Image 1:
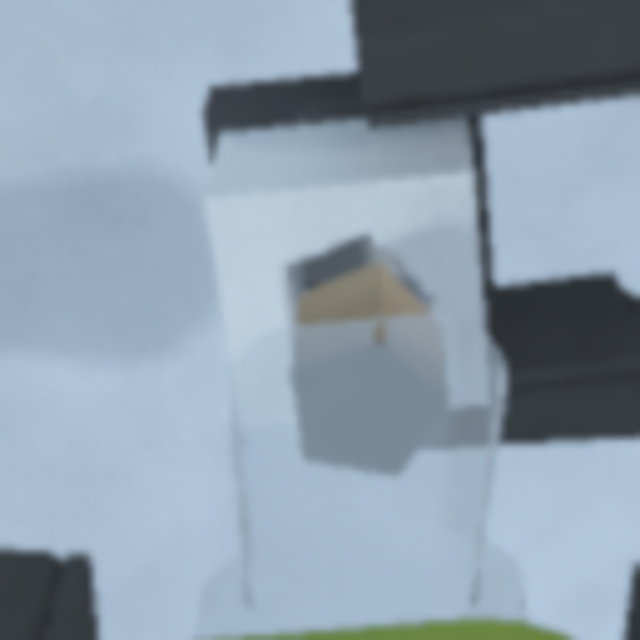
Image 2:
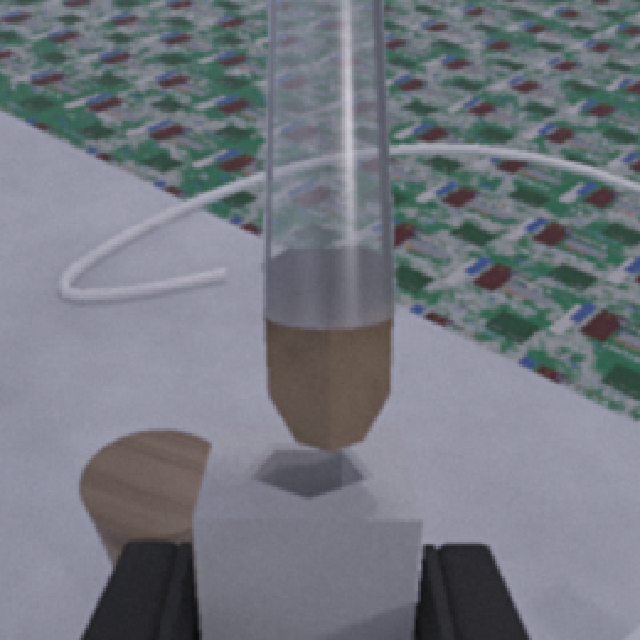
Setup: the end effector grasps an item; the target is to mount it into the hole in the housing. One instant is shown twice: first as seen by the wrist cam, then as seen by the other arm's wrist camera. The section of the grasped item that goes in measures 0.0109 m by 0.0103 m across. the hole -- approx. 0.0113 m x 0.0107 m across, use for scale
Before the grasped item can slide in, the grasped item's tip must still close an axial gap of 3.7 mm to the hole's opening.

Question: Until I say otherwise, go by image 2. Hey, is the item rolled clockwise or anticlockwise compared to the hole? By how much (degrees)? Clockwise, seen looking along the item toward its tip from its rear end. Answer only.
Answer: 0 degrees
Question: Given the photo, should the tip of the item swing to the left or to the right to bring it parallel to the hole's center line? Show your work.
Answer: Tip at (329, 437)
30 mm back along its center line: (325, 66)
If it were straight, that would be at (338, 66)
The difference has a component of 12.3 px to the left
At about 13.53 px/mm, that's 12.3 / 13.53 = 0.9 mm
Its rear end leans asin(0.9 / 30) = 2° that way, so its tip points to the right
Answer: left
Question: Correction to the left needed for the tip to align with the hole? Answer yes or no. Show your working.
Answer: Tip at (329, 437), hole at (308, 466)
Gap along the axis ≈ 3.7 mm
Pushed straight in, it lands at (328, 472)
Its miss has a component of 20.2 px to the right
Scale that way ≈ 10.37 px/mm
Offset = 20.2 / 10.37 = 1.9 mm
Answer: yes
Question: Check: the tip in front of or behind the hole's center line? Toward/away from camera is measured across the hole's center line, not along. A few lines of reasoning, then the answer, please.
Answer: Image 2: tip at (329, 437), hole at (308, 466)
Image 1: tip at (366, 301), hole at (352, 305)
Let g be the gap along the axis, d the offset away from image 2's camera, and s the offset to the right in image 2
s ≈ 1.9 mm
In image 2 it looks 2.7 mm out along the axis: 0.89 g + 0.45 d - 0.01 s = 2.7
In image 1 it looks 1.1 mm across the axis (right is positive): -0.99 d - 0.14 s = 1.1
Solving: g = 3.8 mm, d = -1.4 mm
Answer: in front
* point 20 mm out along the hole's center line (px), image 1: (346, 433)
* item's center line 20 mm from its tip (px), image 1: (364, 442)
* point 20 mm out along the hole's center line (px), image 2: (310, 253)
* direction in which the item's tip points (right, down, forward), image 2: [0.02, 0.86, 0.51]
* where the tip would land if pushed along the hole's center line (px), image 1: (367, 281)
